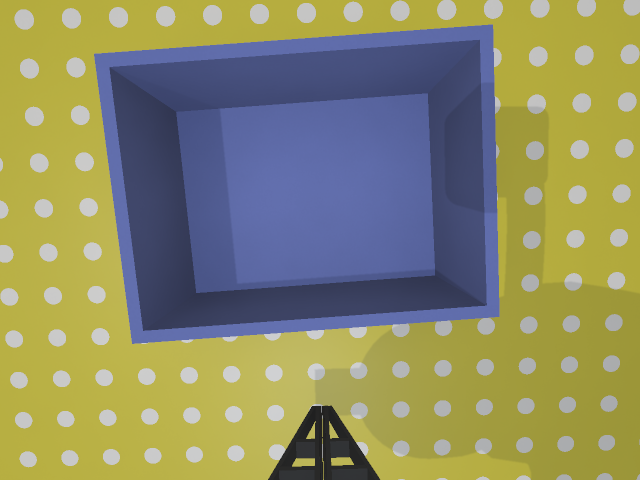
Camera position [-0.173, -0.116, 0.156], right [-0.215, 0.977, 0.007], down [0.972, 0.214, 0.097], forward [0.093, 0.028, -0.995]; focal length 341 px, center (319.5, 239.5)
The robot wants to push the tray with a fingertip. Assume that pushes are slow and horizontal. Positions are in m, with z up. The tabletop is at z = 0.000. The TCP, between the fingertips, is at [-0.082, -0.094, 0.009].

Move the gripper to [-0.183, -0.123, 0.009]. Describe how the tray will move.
It slides along with almost no turn.

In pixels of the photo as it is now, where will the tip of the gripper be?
[306, 180]

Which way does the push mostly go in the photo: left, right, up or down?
up

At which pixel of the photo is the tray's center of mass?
[307, 194]

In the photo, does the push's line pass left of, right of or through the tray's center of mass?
Through it
